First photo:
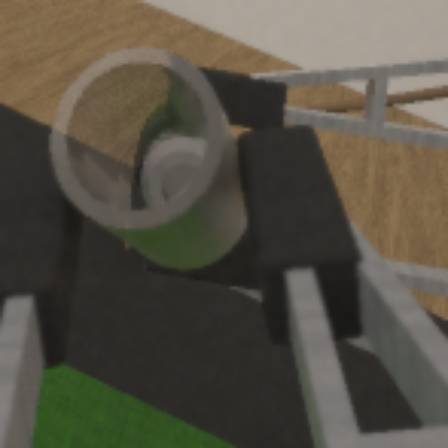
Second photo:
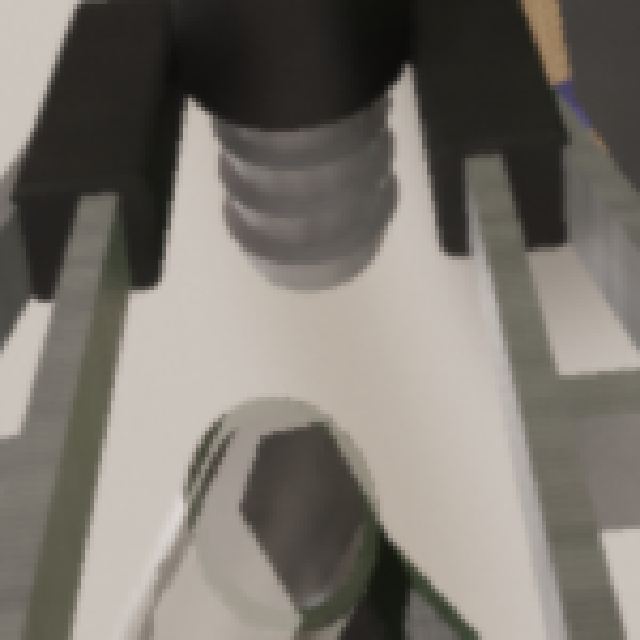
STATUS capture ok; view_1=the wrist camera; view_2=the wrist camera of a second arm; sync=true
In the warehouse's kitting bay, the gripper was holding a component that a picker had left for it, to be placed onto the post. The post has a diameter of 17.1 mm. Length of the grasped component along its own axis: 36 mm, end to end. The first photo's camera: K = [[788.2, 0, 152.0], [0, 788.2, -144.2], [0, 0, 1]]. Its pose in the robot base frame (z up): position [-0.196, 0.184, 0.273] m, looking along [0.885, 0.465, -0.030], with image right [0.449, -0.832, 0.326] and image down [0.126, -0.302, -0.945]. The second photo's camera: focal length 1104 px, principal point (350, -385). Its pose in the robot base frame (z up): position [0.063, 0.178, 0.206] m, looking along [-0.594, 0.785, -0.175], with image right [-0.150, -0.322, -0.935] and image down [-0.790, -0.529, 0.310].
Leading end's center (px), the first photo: (184, 193)
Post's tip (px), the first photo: (182, 186)
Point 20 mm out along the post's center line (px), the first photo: (182, 213)
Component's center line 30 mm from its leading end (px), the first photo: (145, 144)
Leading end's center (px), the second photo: (284, 505)
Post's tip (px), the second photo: (315, 236)
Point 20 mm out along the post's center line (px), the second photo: (332, 404)
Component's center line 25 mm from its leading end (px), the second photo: (222, 624)
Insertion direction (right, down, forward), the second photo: [-0.08, -0.97, -0.22]
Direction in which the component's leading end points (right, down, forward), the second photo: [0.31, -0.86, -0.40]
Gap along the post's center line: 32.7 mm
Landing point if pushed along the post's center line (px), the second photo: (252, 237)
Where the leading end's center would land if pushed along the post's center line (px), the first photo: (184, 153)

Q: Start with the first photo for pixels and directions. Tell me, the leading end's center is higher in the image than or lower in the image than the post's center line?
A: Higher

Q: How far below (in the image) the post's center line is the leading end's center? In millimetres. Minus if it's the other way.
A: -6.1

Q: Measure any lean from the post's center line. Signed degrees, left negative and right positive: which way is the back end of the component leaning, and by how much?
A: -9°

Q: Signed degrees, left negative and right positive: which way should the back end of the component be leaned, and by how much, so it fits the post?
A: +9°

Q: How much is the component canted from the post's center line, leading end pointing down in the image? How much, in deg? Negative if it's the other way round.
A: 24

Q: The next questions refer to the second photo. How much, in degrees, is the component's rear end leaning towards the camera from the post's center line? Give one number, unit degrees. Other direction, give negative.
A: -16

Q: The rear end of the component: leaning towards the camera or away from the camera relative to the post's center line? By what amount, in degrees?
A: Away, 16°
